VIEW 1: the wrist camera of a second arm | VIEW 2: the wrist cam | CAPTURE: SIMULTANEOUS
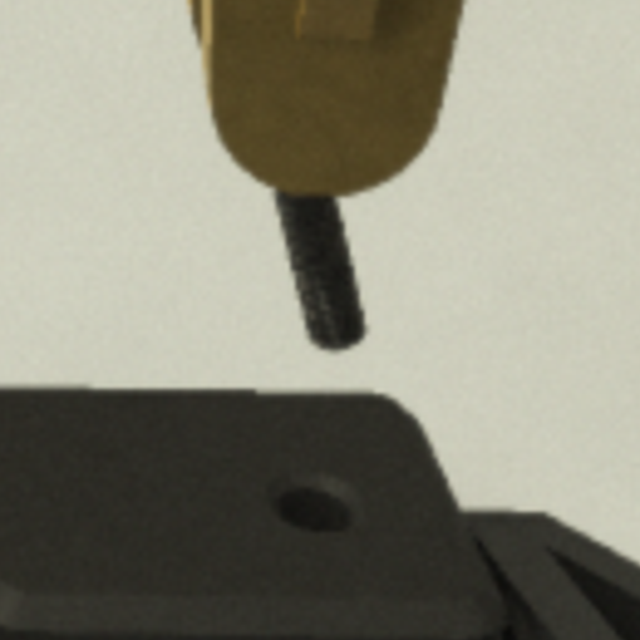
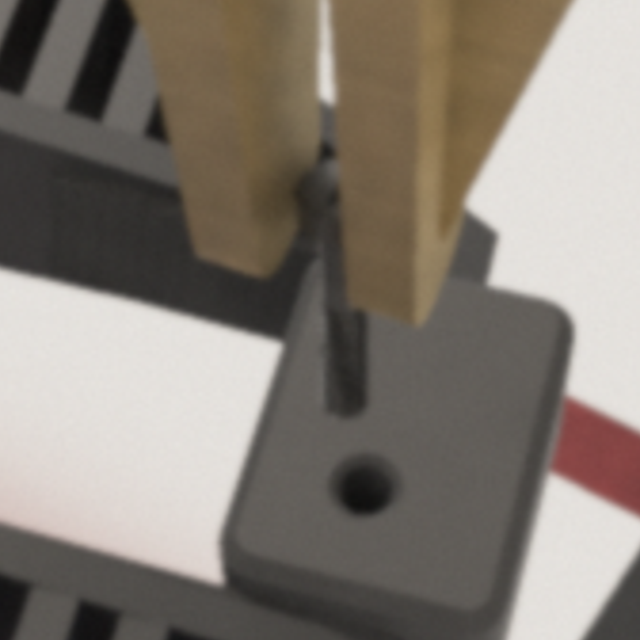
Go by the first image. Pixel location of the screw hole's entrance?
[314, 501]

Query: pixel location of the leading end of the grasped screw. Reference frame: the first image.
[337, 333]

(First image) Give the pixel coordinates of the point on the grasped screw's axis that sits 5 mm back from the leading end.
[319, 255]

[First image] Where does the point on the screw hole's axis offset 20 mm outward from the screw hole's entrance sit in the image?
[350, 166]

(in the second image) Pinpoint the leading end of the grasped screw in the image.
[345, 404]

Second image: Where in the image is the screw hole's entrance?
[365, 487]

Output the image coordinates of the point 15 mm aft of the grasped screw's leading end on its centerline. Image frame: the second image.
[342, 229]

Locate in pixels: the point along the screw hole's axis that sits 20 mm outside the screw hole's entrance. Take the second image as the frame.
[366, 346]

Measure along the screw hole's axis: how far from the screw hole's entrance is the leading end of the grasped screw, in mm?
11.2 mm

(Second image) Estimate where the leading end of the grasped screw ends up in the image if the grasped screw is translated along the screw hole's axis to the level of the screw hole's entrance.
[346, 479]

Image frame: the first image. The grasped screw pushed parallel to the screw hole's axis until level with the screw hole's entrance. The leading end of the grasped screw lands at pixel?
[317, 518]

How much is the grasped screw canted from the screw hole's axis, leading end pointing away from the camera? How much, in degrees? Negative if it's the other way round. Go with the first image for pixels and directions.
10

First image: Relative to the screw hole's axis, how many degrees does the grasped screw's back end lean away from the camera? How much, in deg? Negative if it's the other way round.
-10

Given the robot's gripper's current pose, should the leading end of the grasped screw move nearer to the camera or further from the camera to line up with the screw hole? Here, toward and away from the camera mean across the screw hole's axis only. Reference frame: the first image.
further

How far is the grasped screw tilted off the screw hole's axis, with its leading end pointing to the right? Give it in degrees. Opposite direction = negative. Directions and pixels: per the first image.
15

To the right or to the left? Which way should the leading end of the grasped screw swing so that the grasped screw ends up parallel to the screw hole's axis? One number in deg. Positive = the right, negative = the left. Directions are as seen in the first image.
-15

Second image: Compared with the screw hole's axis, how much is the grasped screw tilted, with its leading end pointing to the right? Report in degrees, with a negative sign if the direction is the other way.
0
